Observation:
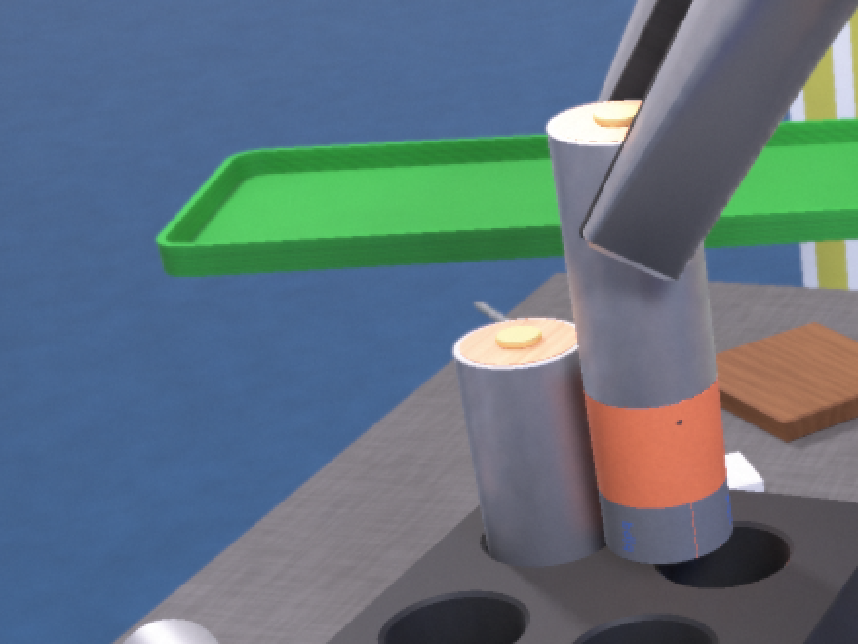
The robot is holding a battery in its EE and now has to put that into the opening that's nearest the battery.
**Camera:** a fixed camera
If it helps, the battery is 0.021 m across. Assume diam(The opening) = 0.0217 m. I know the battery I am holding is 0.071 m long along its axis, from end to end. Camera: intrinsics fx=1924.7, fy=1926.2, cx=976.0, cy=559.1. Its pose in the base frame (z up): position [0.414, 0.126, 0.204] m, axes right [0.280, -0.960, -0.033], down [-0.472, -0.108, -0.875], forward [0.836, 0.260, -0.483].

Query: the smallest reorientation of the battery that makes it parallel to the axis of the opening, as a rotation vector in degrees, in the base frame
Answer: [-1, 1, 0]
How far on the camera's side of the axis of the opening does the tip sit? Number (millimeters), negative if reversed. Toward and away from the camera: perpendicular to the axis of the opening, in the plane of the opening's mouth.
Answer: -5.4
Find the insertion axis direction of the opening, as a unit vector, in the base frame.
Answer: [0.00, 0.00, -1.00]
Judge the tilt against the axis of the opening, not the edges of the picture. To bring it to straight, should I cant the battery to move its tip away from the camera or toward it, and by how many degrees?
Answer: Tip toward the camera, 2°
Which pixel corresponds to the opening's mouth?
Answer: (724, 553)
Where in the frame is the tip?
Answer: (669, 533)
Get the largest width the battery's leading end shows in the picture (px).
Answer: 128 px
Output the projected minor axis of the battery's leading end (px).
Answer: 61 px
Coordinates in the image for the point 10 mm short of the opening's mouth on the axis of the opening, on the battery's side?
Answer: (718, 499)
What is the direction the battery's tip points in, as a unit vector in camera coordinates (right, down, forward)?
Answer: [0.03, 0.86, 0.51]
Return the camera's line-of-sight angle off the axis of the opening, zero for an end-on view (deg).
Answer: 62 degrees
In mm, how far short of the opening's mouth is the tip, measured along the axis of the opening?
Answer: 2.0 mm
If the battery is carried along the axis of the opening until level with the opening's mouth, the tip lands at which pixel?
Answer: (671, 544)
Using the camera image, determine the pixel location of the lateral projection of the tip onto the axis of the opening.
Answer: (722, 543)
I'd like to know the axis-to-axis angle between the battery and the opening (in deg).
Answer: 2 degrees
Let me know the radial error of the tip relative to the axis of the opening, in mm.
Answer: 10.0 mm
